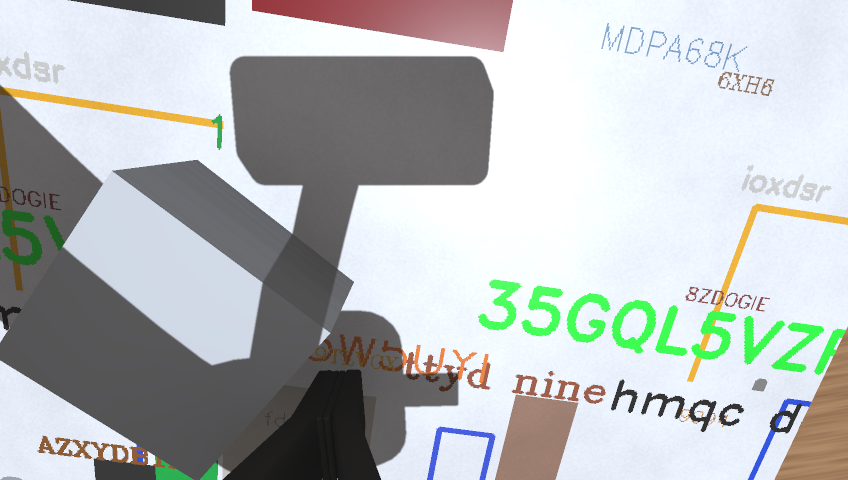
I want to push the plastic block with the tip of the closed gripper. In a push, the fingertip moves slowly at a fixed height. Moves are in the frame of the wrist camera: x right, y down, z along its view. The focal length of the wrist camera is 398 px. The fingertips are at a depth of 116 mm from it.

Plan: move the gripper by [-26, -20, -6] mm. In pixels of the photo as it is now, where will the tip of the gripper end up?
[245, 334]

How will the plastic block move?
It slides along with almost no turn.
